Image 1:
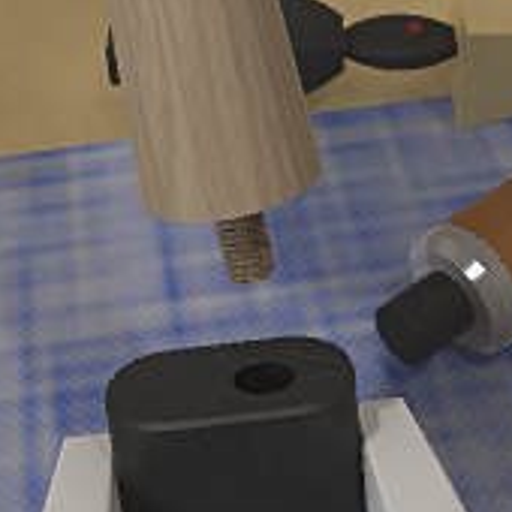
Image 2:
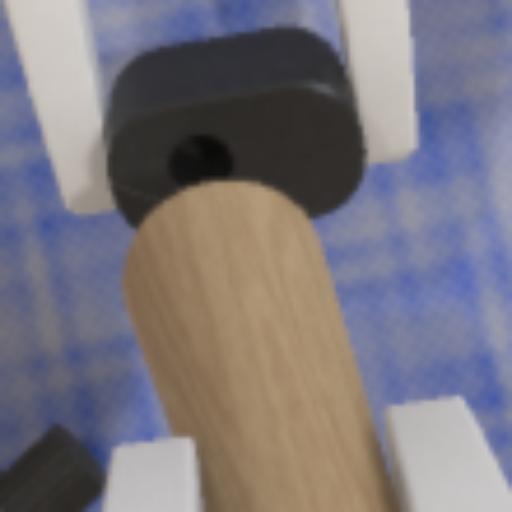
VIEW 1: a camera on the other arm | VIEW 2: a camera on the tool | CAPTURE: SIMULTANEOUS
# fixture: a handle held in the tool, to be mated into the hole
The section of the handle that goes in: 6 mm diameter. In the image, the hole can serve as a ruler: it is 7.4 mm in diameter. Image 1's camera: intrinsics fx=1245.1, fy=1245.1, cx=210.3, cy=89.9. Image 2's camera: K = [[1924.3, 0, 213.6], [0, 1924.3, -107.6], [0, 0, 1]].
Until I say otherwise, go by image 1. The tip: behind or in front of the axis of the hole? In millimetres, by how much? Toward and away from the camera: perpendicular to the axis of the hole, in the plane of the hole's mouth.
Behind, 2.5 mm
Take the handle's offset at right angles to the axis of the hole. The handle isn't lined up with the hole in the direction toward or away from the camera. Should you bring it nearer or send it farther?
Nearer
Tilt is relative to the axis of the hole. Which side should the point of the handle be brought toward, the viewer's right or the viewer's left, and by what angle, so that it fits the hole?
The viewer's left, 6°
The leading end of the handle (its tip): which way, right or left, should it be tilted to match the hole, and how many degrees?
Left, 6°
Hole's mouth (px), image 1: (263, 375)
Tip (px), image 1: (252, 274)
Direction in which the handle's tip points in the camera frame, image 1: [0.21, 0.93, 0.31]
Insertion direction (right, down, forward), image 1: [0.11, 0.94, 0.31]
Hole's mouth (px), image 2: (201, 165)
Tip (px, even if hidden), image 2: (208, 230)
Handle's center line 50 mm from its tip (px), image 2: (286, 464)
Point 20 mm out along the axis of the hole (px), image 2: (207, 239)
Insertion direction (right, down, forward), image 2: [-0.04, -0.25, 0.97]
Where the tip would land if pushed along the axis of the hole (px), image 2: (204, 185)
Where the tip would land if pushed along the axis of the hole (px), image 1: (261, 364)
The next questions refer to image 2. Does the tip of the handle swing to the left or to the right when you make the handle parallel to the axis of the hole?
Right
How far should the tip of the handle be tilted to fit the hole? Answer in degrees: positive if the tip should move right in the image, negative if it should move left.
+6°
